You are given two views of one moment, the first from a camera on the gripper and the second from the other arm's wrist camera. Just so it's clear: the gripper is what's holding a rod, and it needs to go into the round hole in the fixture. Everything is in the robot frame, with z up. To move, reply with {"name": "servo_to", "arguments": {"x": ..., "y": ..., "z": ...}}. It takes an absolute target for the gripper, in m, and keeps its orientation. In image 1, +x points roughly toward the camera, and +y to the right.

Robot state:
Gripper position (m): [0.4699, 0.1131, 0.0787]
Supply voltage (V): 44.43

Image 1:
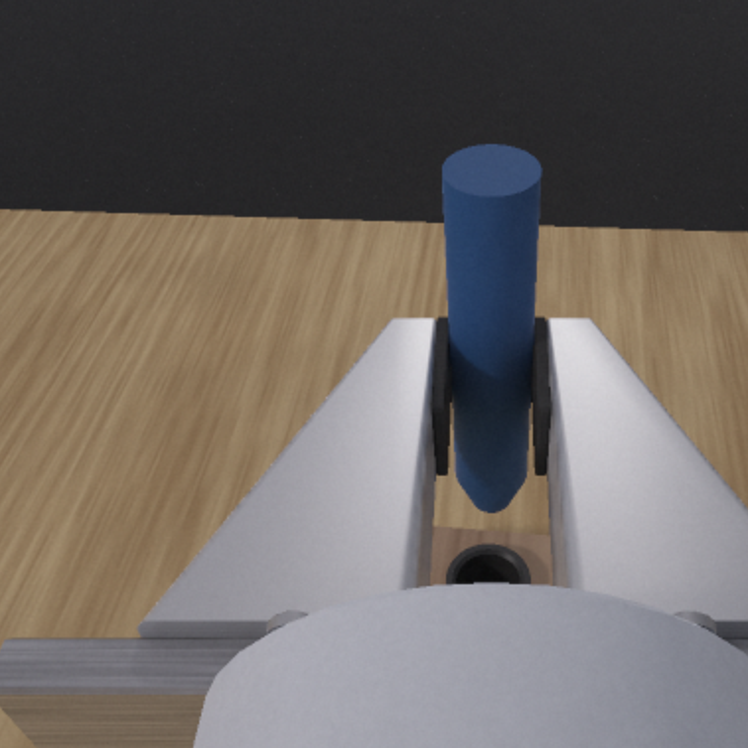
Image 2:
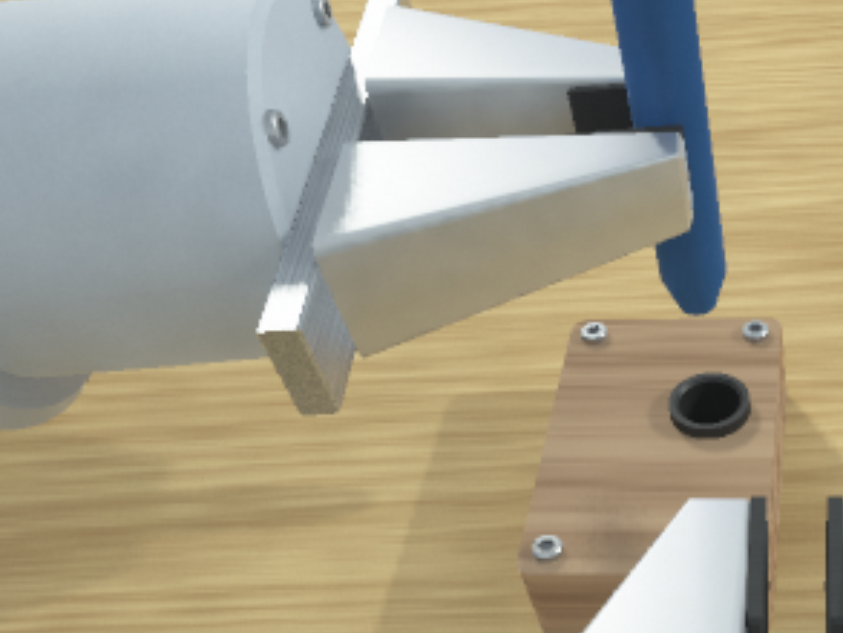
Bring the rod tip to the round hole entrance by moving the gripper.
{"name": "servo_to", "arguments": {"x": 0.4705, "y": 0.1126, "z": 0.0544}}
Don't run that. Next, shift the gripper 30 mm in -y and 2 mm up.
{"name": "servo_to", "arguments": {"x": 0.4699, "y": 0.0831, "z": 0.0807}}
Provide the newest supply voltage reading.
44.43 V
